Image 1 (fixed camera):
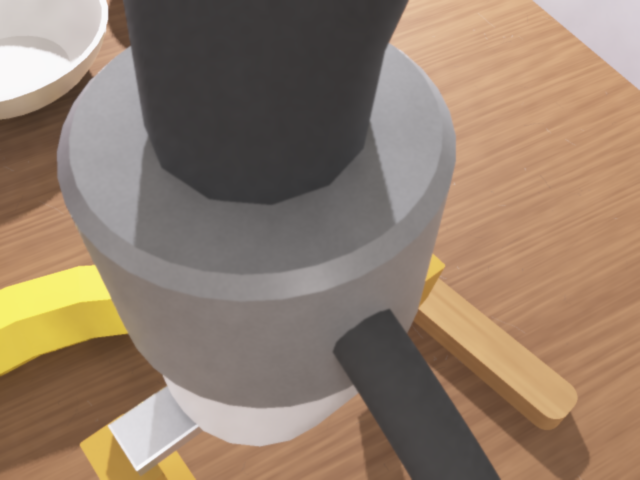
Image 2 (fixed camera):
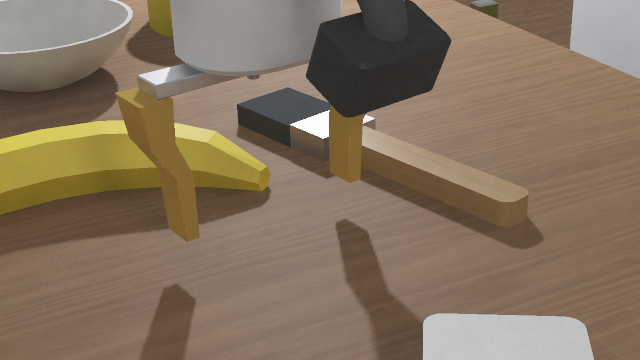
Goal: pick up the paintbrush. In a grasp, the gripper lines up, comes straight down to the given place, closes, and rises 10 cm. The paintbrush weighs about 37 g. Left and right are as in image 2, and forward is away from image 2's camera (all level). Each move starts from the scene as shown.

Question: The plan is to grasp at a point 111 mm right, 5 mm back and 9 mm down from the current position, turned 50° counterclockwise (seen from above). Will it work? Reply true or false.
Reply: false

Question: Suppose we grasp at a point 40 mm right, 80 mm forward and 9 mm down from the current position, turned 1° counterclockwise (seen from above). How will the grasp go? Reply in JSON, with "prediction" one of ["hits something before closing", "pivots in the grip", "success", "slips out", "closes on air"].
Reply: {"prediction": "success"}

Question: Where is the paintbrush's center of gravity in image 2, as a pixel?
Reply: (356, 143)

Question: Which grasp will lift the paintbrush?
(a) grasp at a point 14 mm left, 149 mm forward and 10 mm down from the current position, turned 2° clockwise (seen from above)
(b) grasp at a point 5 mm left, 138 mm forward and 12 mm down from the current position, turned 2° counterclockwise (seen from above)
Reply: (b)

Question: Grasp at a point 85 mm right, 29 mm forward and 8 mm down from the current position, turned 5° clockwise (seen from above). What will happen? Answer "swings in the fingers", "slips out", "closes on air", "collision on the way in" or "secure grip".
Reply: secure grip

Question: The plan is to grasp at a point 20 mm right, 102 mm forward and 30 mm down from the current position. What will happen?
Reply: A finger hits the table on the way in.

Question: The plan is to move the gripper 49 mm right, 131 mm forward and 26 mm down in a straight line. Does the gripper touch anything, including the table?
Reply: Yes.
